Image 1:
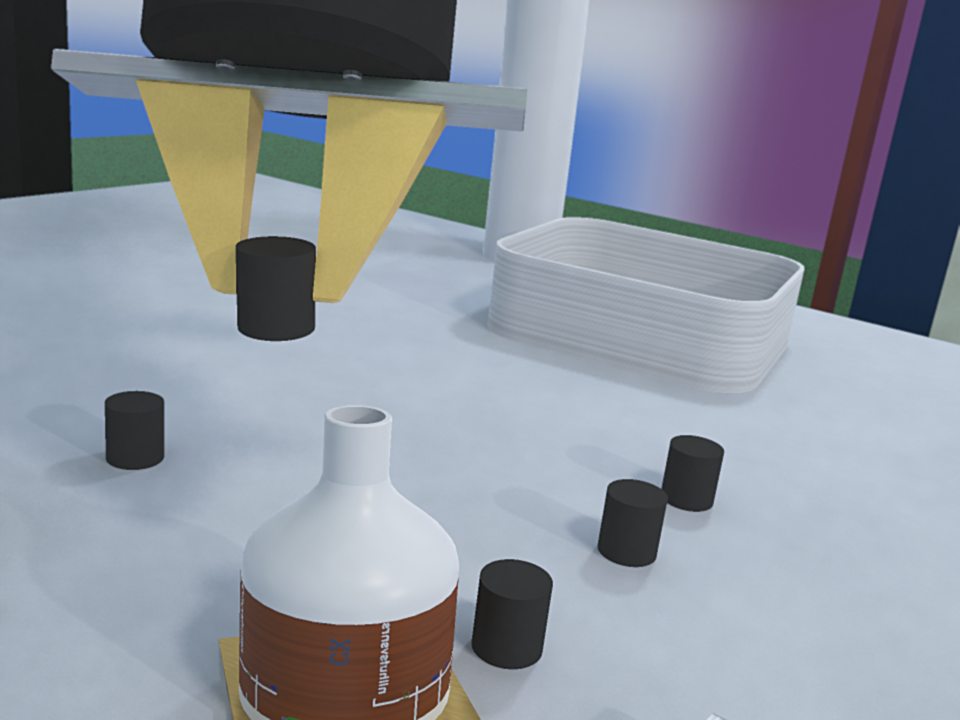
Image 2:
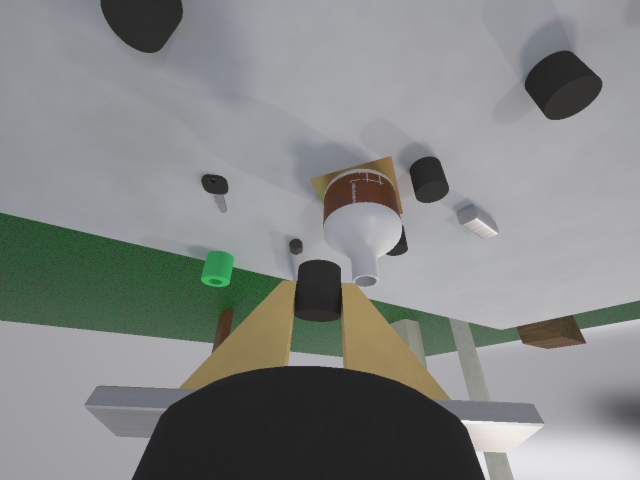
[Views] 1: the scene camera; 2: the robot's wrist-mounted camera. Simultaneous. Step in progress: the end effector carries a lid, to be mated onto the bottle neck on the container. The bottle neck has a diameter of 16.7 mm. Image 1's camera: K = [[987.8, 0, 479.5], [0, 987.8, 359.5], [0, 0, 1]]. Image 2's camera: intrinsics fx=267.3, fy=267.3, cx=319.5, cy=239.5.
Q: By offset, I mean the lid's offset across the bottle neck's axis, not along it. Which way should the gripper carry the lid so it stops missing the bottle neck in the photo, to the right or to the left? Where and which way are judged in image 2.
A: It should carry it to the right.
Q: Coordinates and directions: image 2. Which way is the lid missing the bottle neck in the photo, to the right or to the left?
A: It's missing it to the left.
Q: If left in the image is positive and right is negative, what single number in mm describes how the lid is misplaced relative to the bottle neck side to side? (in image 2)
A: +25.2 mm
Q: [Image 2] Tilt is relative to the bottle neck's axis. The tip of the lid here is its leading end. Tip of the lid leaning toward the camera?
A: Yes
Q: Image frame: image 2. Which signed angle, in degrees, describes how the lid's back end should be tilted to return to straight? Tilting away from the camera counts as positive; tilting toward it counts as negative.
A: -7°
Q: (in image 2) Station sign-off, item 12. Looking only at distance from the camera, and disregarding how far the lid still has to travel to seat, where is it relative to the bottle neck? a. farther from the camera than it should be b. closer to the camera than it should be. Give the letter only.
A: b
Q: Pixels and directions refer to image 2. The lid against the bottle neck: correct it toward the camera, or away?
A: away
